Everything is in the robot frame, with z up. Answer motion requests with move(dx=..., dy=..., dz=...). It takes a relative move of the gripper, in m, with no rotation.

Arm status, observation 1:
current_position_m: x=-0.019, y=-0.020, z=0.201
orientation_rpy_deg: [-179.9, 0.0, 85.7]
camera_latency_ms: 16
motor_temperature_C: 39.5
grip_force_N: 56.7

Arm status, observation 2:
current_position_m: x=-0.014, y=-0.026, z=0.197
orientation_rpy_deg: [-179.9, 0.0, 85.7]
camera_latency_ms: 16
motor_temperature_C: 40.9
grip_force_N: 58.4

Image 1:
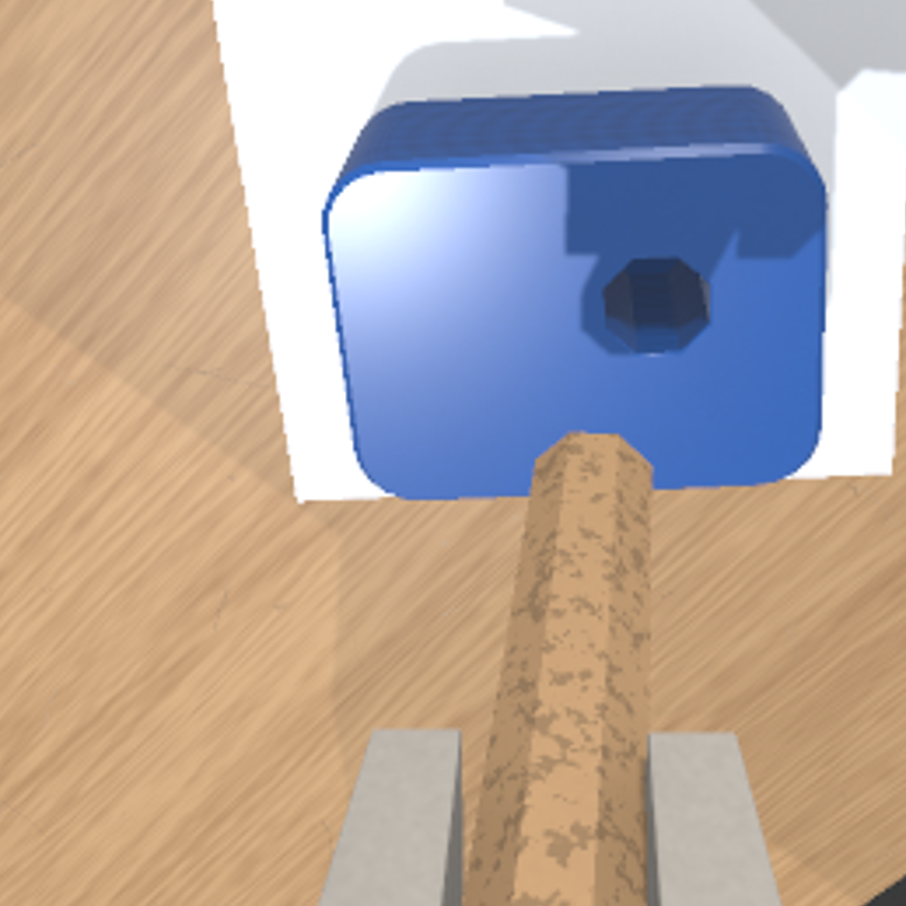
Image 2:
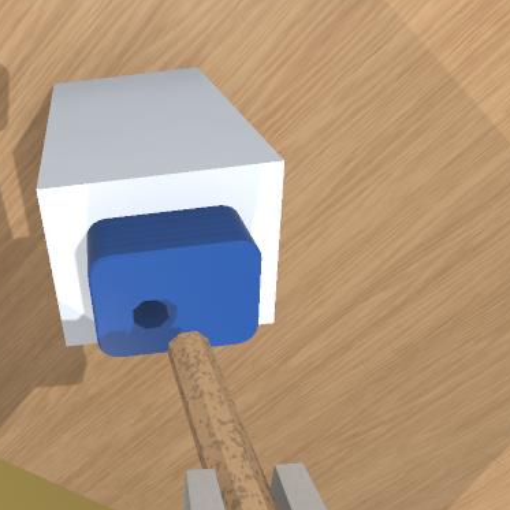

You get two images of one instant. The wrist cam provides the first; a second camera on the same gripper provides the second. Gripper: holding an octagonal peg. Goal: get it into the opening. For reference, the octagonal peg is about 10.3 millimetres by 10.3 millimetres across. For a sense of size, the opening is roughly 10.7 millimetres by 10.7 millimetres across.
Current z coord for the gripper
0.197
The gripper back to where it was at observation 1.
move(dx=-0.005, dy=0.006, dz=0.004)
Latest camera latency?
16 ms
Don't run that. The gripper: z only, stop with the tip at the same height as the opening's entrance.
move(dx=0.000, dy=0.000, dz=-0.020)
